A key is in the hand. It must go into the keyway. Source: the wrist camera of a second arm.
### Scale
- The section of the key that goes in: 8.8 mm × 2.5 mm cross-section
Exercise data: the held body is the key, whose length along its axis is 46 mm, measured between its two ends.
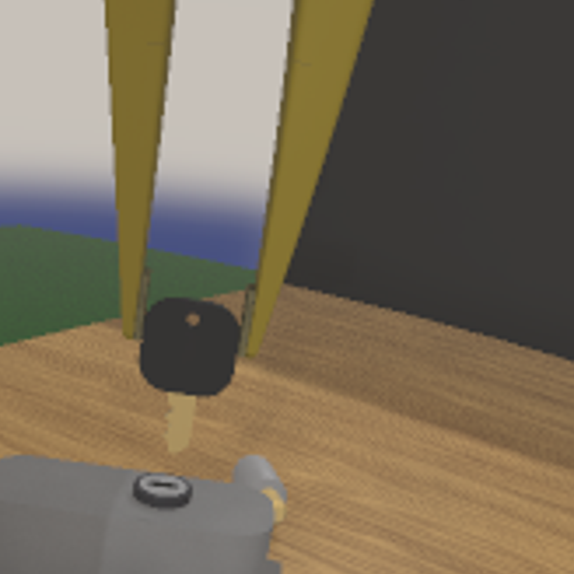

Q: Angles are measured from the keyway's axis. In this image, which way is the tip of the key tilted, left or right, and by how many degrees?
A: Left, 2.5 degrees
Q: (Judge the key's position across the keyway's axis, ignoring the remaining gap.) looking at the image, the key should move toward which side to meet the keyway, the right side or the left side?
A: the left side
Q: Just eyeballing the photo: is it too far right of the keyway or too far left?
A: It's too far right.
